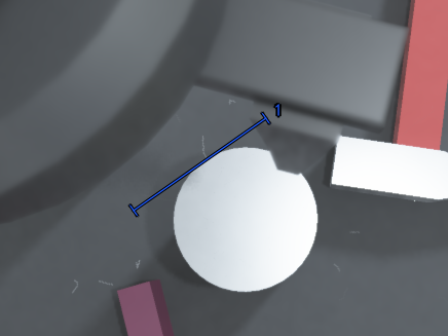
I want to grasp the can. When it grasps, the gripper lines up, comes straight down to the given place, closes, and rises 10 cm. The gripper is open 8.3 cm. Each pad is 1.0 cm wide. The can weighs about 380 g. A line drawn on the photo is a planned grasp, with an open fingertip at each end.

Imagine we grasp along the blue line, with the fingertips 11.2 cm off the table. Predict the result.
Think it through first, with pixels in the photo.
Open fingertips: (133, 210) and (265, 118)
Way in: clear.
Between the pads: nothing. They close 0.2 cm short of it.
Answer: The fingers miss it, and close on air.
